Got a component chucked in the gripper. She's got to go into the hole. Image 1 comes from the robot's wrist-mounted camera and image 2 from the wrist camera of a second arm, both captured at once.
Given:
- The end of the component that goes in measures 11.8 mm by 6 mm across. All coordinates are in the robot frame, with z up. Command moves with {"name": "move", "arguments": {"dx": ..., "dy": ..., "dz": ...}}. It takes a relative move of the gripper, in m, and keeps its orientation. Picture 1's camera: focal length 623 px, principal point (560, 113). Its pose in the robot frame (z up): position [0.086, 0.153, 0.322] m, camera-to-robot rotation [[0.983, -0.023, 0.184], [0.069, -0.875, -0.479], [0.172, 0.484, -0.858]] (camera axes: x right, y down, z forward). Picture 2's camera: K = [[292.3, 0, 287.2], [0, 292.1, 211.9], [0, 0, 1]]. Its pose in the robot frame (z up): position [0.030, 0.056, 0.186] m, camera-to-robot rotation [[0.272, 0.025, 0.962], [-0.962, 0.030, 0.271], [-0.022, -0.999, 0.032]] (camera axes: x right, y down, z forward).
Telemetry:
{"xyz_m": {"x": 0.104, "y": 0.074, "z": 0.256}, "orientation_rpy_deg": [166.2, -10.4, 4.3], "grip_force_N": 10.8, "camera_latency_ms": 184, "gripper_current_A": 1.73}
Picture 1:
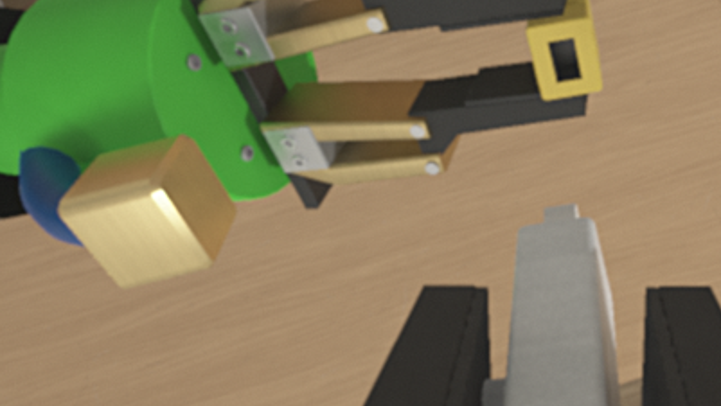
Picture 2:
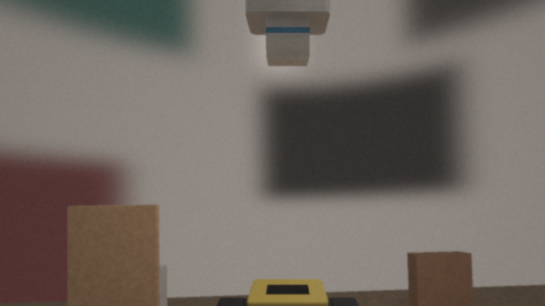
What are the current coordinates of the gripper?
{"x": 0.104, "y": 0.074, "z": 0.256}

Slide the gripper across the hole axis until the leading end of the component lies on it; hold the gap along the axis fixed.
{"name": "move", "arguments": {"dx": 0.000, "dy": 0.000, "dz": 0.000}}
